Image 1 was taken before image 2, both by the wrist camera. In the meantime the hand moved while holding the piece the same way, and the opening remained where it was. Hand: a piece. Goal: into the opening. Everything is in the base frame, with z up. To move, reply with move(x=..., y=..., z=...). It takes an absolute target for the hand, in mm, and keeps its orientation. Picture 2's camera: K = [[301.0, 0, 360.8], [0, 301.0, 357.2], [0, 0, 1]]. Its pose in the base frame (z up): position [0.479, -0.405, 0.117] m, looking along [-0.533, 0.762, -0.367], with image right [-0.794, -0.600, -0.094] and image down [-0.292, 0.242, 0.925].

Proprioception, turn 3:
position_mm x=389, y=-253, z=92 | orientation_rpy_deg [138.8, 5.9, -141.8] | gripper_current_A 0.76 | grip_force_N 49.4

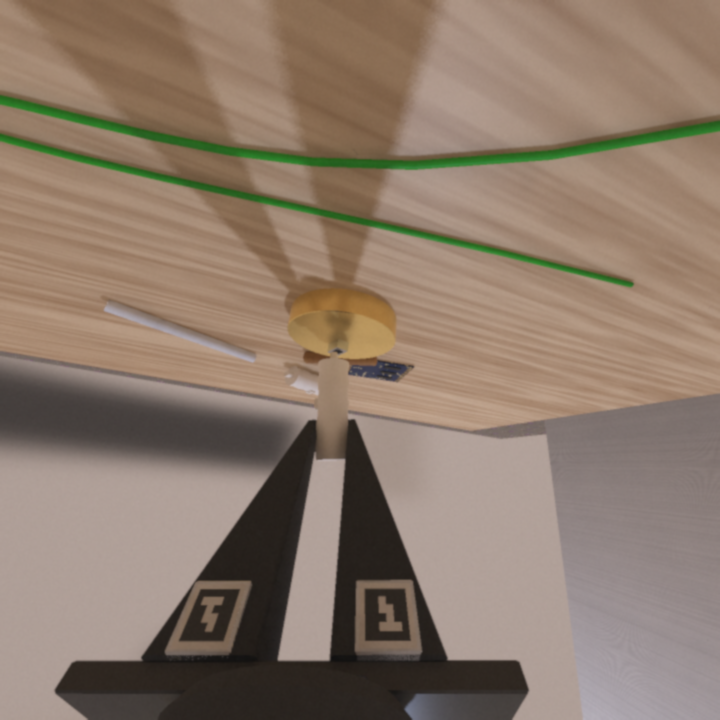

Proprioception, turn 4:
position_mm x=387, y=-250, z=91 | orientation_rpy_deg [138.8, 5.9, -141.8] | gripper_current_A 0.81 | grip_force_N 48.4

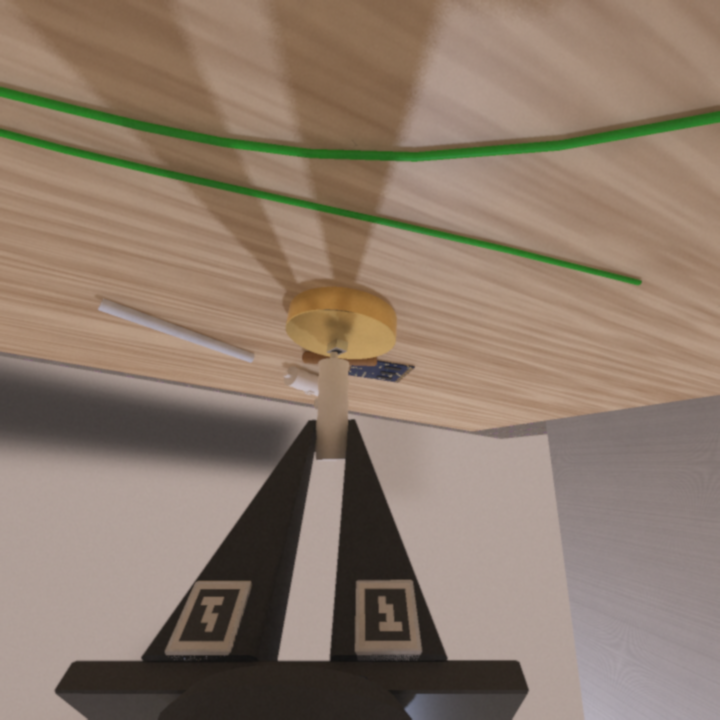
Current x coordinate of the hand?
387 mm
